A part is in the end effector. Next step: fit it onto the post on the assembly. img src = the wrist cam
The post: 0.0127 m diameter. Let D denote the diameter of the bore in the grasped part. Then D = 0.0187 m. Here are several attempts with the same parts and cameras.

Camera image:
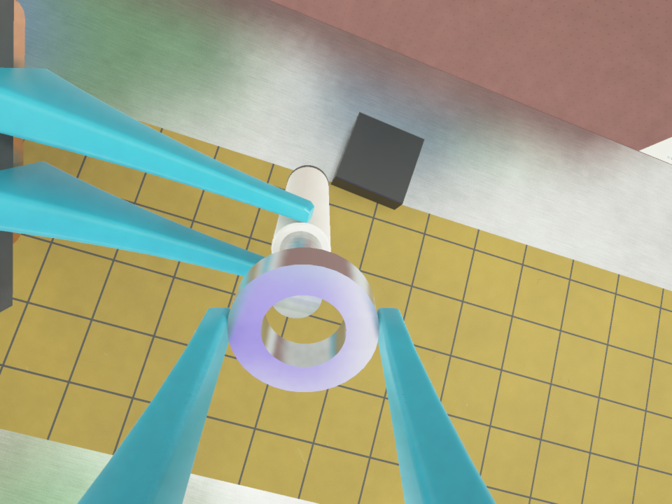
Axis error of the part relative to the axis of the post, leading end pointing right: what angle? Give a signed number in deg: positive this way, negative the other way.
0.0

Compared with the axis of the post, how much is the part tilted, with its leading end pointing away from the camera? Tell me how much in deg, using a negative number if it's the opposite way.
0.0

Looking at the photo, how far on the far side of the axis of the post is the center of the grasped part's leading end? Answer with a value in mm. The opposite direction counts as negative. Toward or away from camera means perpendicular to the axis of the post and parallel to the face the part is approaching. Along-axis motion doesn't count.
1

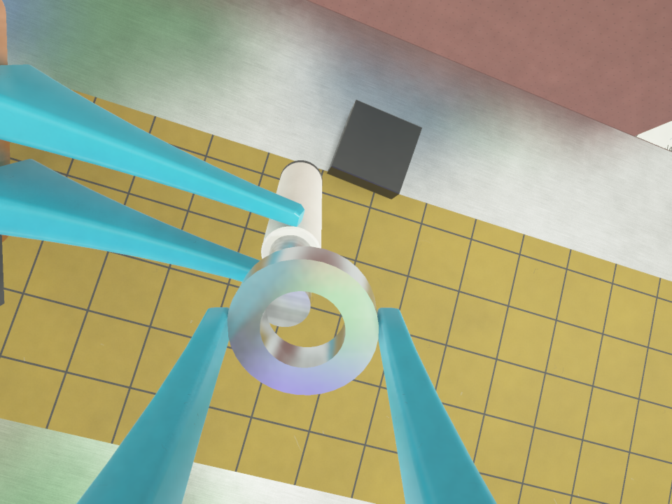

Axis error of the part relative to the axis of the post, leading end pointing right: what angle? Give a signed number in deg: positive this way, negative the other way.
3.8

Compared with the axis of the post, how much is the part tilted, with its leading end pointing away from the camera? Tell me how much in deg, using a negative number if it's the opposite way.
7.7

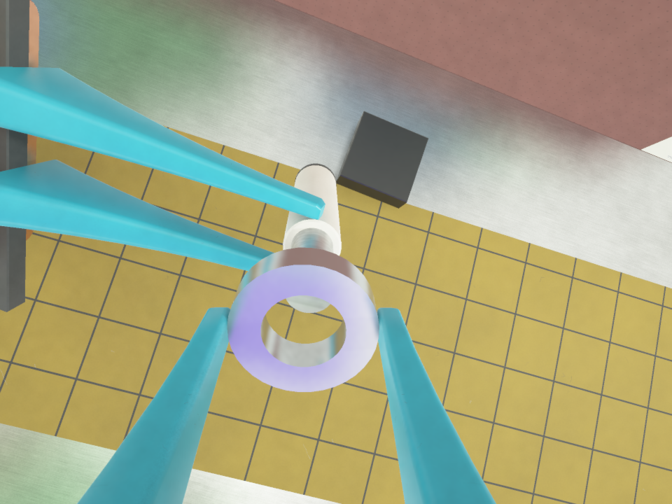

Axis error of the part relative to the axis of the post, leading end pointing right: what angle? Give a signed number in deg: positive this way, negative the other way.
0.0

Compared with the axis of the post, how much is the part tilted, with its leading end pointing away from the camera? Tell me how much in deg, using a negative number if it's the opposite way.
-0.1

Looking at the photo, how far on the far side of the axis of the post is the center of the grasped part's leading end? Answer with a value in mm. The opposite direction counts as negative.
2

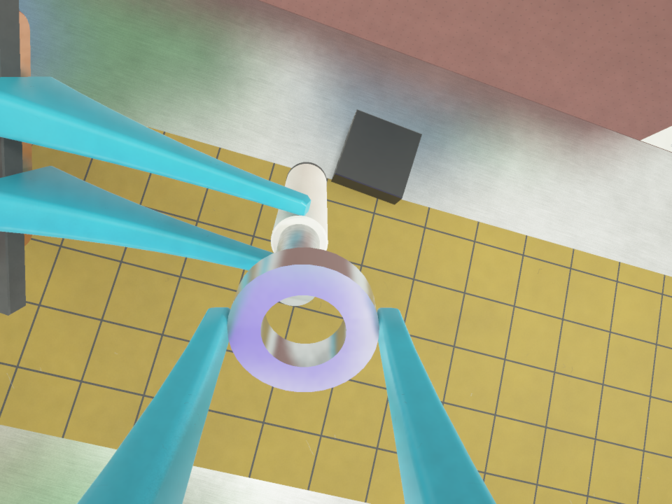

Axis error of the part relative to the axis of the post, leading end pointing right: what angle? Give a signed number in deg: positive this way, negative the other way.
0.0

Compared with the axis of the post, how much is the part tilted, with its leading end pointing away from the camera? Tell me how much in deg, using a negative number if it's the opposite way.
0.0

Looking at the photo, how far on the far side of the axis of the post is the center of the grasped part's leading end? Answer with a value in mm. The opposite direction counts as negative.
1

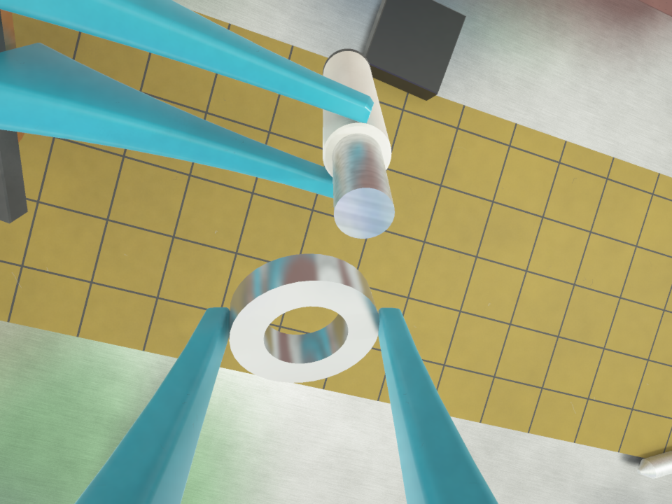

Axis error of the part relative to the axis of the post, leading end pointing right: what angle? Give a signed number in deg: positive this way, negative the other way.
-8.5

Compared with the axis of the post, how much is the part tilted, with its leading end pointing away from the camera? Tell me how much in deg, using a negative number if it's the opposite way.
-1.2

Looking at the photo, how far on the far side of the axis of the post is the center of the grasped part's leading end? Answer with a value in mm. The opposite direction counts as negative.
24

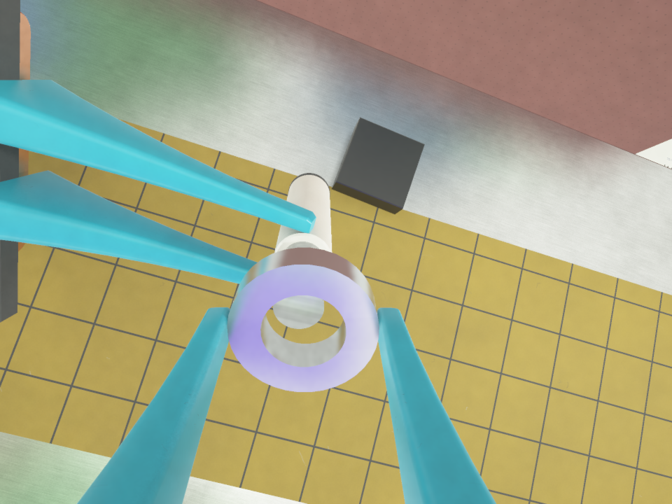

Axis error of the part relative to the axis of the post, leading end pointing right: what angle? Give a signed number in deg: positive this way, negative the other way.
0.4

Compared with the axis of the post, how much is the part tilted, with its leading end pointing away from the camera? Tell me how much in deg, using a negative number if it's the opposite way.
0.0

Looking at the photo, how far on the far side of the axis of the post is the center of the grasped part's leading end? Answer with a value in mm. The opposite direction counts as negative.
-2

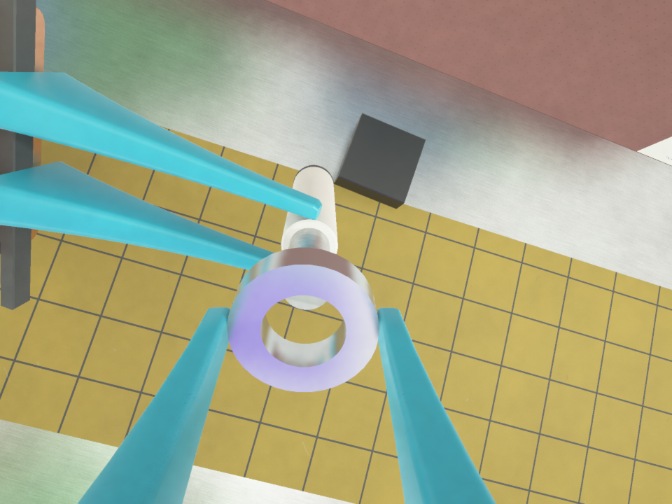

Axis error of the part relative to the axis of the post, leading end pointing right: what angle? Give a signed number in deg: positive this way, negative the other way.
0.0

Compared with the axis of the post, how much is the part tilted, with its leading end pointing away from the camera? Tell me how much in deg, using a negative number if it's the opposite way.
0.0

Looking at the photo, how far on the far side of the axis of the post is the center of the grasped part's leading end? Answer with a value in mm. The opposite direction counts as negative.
0

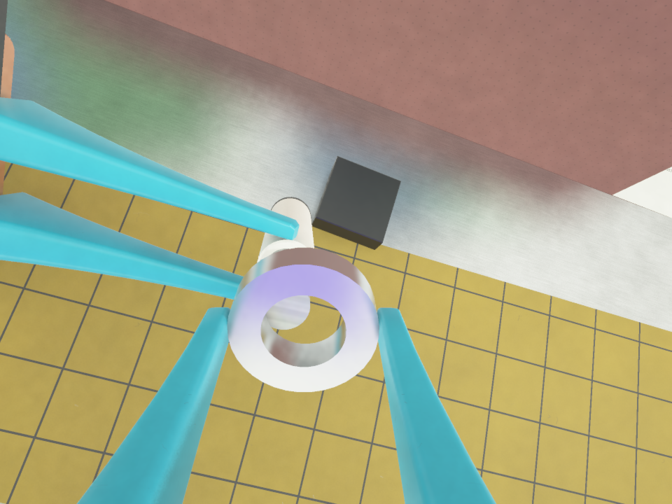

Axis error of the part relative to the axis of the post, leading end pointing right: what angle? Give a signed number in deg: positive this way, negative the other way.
2.7

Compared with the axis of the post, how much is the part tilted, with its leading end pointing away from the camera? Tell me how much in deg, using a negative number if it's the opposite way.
-7.4

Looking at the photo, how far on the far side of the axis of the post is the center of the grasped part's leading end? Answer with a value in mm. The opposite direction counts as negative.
0
